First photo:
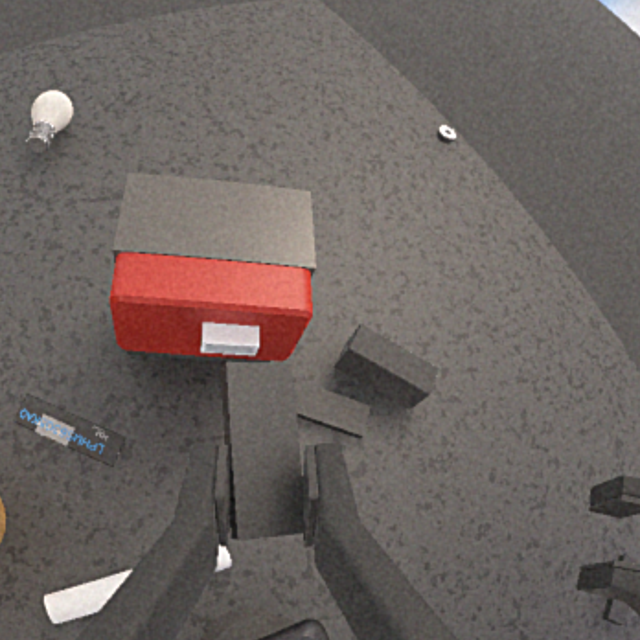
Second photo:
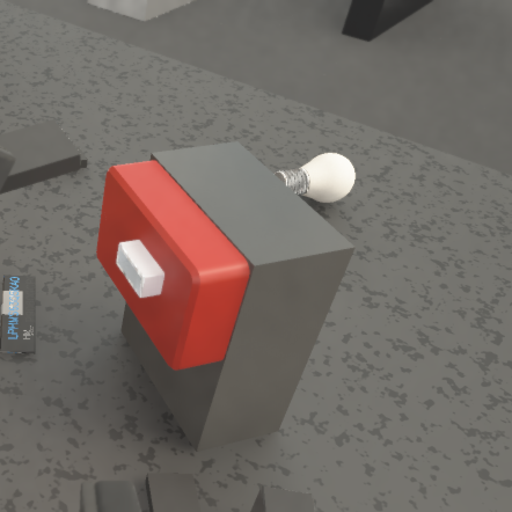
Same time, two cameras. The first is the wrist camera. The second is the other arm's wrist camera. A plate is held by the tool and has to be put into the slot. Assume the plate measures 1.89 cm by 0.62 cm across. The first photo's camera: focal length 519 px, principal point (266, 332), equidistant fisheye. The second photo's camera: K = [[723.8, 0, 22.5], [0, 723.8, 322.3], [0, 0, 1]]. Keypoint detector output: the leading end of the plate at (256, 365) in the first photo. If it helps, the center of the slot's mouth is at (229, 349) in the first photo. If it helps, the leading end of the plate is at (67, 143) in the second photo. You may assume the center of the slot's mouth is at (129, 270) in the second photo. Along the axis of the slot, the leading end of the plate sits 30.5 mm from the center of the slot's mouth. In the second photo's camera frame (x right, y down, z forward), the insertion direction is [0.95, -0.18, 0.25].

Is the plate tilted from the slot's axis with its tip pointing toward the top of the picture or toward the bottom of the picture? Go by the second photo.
up
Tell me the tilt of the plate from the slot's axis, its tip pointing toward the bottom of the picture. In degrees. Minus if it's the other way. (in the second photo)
-9
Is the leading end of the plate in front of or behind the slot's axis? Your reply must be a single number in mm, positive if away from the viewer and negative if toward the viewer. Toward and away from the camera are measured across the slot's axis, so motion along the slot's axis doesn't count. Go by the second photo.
-34.6
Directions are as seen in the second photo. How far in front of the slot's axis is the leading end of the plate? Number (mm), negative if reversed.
34.6
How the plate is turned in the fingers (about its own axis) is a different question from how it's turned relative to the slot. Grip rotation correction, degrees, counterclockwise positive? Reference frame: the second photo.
+20°
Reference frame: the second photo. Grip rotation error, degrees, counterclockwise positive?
-20°
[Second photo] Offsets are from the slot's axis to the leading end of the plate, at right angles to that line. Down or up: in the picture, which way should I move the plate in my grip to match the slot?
down
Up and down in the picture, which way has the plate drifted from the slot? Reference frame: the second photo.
Up
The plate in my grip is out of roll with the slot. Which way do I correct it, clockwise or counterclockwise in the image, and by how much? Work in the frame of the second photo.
Counterclockwise, by 9°.
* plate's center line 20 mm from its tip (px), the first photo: (261, 437)
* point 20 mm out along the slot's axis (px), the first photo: (228, 396)
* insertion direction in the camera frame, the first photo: [-0.01, -0.90, 0.44]
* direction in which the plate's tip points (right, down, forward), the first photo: [-0.08, -0.95, 0.32]
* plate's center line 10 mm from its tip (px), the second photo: (38, 152)
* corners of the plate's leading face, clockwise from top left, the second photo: (54, 118), (81, 153), (80, 169), (54, 134)
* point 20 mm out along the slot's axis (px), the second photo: (80, 278)
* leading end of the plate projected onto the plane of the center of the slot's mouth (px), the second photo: (154, 132)
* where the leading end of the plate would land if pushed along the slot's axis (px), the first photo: (256, 272)
